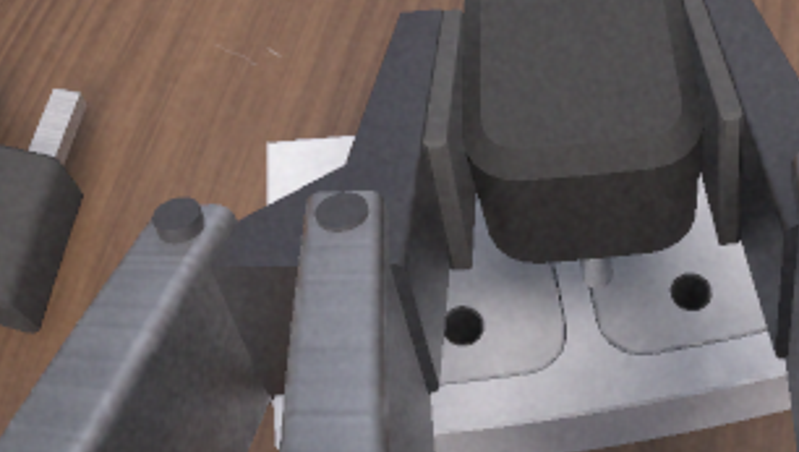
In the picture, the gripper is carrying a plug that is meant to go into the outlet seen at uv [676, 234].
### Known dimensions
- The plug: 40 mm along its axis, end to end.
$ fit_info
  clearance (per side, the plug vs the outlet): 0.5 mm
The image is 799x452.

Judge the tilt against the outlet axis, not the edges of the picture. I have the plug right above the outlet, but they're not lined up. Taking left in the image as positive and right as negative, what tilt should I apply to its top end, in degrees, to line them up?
-7°

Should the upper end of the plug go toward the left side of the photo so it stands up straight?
No

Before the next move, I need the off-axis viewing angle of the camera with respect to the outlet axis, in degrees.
26°

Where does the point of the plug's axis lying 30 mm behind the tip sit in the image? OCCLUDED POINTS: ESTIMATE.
(579, 95)

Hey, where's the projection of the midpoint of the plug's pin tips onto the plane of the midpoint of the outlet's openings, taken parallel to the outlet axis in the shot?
(590, 229)

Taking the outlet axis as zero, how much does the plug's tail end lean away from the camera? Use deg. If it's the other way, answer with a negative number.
2

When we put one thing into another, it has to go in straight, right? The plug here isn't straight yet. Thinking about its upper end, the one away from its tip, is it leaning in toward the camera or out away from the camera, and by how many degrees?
Out away from the camera, 2 degrees.

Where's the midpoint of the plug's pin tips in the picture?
(591, 218)

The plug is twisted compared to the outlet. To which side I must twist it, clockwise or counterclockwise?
Counterclockwise

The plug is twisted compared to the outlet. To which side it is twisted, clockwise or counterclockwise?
Clockwise

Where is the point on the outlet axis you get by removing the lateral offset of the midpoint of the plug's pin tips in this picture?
(679, 223)
